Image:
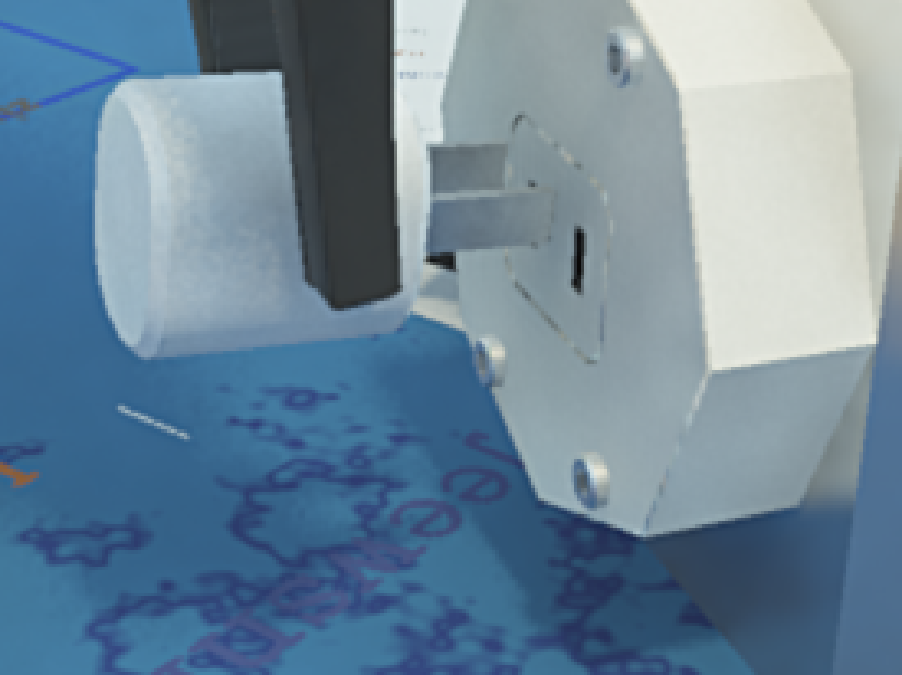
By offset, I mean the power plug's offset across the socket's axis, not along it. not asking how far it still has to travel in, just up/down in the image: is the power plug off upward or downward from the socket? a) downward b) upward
b

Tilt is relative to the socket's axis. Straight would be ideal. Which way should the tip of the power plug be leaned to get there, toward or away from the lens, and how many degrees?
Toward the lens, 2°

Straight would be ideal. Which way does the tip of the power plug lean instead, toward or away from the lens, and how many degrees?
Away from the lens, 2°

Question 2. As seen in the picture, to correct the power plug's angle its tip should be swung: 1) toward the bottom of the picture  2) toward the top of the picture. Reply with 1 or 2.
2

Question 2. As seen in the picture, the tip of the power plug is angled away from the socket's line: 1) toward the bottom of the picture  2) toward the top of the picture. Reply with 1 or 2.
1

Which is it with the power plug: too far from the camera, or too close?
Too close to the camera, 3 mm.
